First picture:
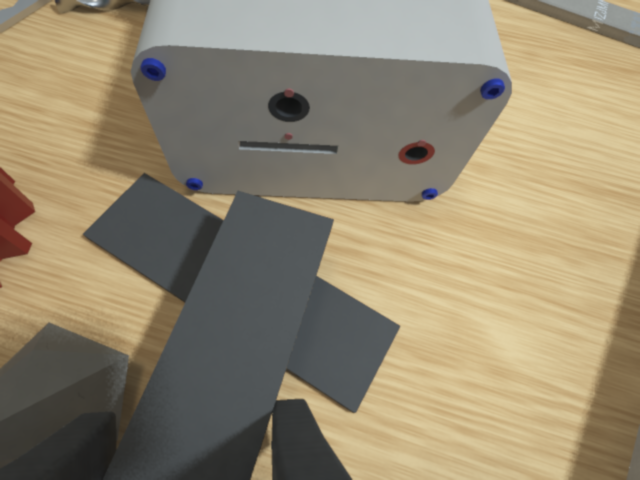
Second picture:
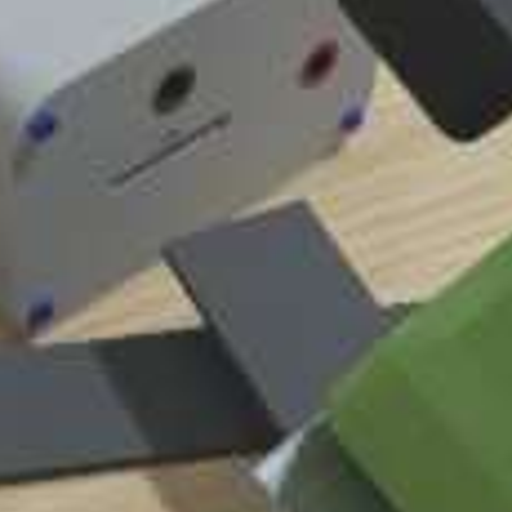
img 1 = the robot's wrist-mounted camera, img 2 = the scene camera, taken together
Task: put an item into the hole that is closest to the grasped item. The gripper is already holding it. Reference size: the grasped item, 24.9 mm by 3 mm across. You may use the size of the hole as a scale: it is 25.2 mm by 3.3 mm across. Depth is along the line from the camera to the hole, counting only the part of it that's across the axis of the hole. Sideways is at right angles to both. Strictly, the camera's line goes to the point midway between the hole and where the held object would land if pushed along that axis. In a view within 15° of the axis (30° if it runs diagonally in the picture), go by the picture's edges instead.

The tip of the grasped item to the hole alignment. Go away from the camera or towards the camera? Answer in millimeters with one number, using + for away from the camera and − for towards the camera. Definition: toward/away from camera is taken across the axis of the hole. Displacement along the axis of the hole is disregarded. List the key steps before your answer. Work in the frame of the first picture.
The first picture: leading end at (285, 207), hole at (288, 147)
The second picture: leading end at (232, 225), hole at (170, 153)
Let g be the gap along the axis, d the offset away from the first picture's camera, and s the offset to the right in the first picture
s ≈ 0.0 mm
In the first picture it looks 14.5 mm out along the axis: 0.78 g + 0.62 d = 14.5
In the second picture it looks 2.7 mm across the axis (down is positive): 0.6 d - 0.8 s = 2.7
Solving: g = 15.0 mm, d = 4.5 mm
Answer: -4.5

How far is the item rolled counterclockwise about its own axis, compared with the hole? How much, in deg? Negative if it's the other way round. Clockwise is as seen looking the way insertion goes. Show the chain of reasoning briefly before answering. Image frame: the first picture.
Across its leading end, its midline runs from (238, 193) to (333, 221)
Matched to the hole, that would run from (238, 193) to (333, 221)
So it's rolled about 0°
Answer: 0

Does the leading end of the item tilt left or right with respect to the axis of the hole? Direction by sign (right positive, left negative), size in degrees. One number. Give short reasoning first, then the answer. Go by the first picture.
Leading end at (285, 207)
50 mm back along its center line: (202, 418)
If it were straight, that would be at (275, 431)
The difference has a component of 74.2 px left
At about 5.22 px/mm, that's 74.2 / 5.22 = 14.2 mm
Its rear end leans asin(14.2 / 50) = 16° that way, so its leading end points right
Answer: 16
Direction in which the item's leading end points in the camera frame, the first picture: [0.29, -0.85, 0.43]
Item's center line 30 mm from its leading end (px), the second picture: (321, 357)
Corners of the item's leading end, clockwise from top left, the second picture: (161, 241), (303, 196), (302, 210), (160, 254)
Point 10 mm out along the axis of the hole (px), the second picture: (213, 188)
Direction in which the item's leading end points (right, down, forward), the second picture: [-0.44, -0.65, 0.62]
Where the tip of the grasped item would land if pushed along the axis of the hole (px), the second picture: (168, 173)
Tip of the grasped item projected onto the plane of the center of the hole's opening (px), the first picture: (287, 158)

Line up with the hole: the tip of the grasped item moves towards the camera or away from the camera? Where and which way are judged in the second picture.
Towards
